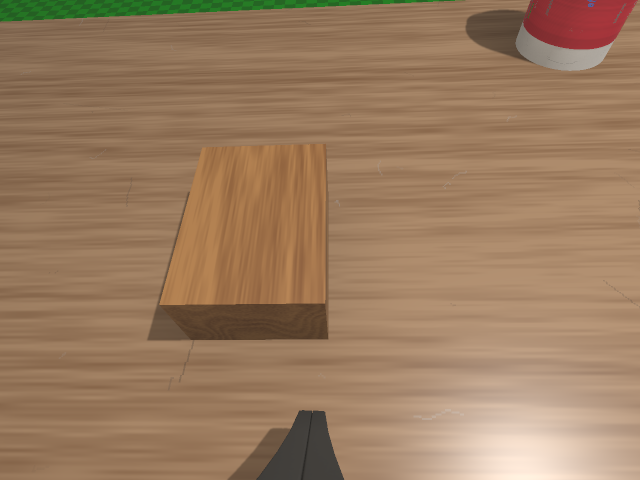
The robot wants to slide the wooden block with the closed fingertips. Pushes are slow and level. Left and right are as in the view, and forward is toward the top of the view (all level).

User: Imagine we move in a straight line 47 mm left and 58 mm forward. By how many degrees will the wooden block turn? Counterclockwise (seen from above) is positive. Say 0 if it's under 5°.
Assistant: -24
